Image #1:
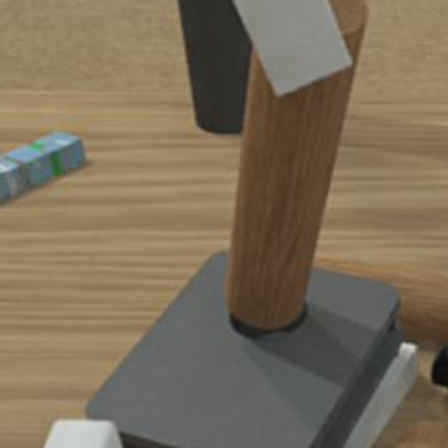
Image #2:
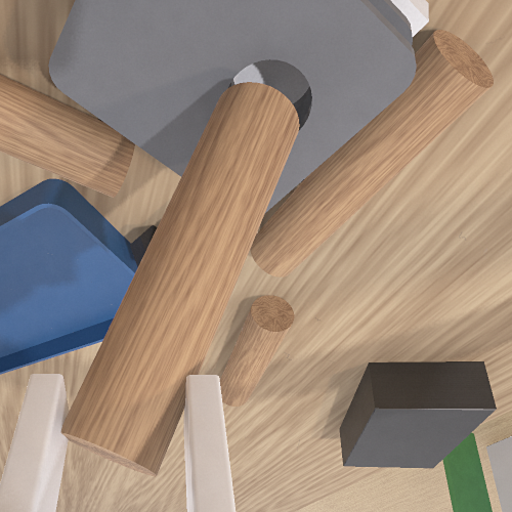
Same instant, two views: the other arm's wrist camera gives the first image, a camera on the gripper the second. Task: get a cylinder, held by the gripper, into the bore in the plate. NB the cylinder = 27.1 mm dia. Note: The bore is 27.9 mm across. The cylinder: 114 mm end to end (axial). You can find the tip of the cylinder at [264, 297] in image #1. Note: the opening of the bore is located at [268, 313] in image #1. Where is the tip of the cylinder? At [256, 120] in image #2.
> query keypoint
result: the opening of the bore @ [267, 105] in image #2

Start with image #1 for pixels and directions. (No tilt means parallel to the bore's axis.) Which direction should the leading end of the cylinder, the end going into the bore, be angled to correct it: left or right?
right
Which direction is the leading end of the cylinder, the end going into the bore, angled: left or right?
left
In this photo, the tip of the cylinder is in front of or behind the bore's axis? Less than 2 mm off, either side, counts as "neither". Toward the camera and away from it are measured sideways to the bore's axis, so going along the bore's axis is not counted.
In front
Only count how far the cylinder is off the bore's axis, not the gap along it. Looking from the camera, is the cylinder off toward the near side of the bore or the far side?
Near side
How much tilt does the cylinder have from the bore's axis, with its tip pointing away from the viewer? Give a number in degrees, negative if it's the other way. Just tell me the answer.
12
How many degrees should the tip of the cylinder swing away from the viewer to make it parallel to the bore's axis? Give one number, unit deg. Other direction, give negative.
-12
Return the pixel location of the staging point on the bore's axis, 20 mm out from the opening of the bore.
[258, 268]
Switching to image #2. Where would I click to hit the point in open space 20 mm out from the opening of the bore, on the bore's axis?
[261, 140]
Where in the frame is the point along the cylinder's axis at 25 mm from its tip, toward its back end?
[229, 182]
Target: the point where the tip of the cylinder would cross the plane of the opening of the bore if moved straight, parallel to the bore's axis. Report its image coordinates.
[259, 104]
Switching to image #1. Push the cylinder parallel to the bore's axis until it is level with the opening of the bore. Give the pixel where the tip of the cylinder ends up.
[269, 317]
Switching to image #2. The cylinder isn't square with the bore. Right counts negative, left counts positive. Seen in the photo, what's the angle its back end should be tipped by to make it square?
-11°
